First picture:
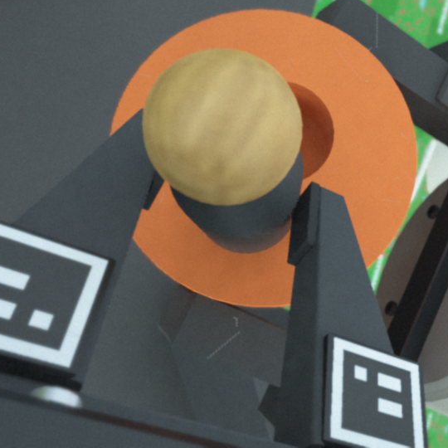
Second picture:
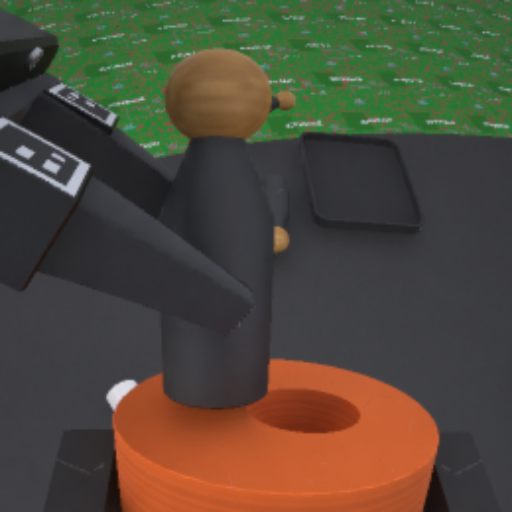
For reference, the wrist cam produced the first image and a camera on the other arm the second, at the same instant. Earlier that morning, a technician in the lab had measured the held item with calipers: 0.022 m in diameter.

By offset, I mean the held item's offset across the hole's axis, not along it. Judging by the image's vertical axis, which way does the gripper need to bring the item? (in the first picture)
Up
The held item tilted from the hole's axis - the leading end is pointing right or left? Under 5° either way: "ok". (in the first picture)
ok
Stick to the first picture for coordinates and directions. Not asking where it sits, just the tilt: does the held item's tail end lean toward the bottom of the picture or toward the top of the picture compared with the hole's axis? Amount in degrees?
0°
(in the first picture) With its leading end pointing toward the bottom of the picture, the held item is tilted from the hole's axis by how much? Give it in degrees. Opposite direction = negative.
0
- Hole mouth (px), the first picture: (281, 132)
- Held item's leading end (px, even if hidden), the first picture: (247, 204)
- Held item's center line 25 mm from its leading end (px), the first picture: (240, 181)
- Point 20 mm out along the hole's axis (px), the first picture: (281, 104)
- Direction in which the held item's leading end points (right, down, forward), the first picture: [-0.13, 0.16, 0.98]
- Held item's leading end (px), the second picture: (215, 389)
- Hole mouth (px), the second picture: (303, 408)
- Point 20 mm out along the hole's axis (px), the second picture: (310, 319)
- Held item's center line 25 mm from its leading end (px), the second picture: (216, 271)
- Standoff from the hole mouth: 4.4 mm
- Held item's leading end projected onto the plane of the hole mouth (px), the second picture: (215, 409)
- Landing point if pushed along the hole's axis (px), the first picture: (248, 207)
